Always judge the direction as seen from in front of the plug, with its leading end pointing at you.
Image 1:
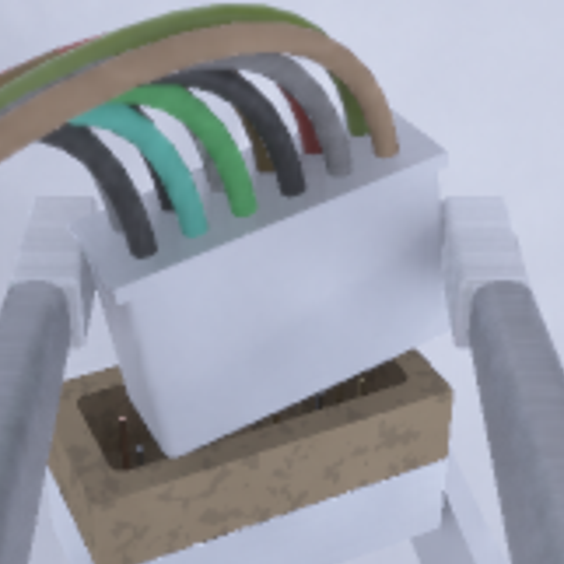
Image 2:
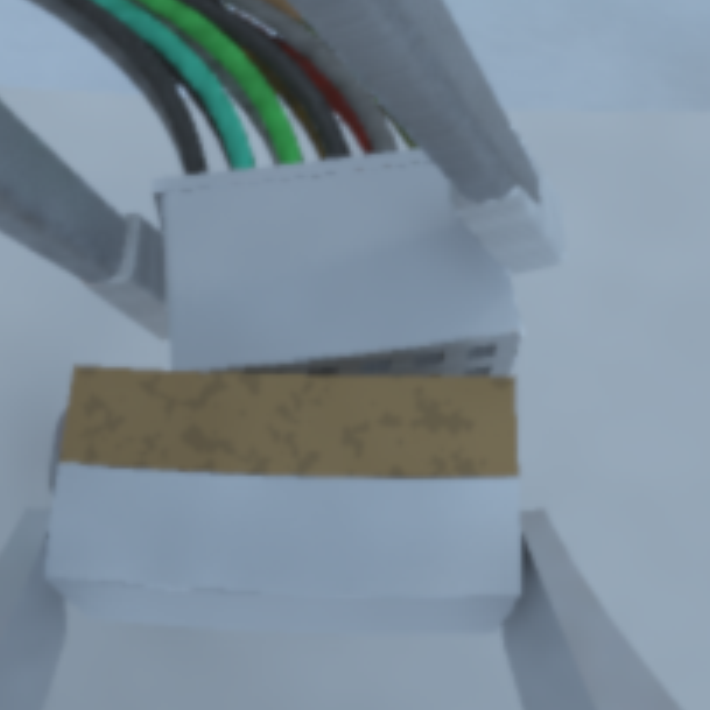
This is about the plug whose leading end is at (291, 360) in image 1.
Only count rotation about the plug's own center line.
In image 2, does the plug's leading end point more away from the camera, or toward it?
toward
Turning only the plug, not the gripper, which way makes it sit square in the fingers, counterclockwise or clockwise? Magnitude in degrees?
26° counterclockwise
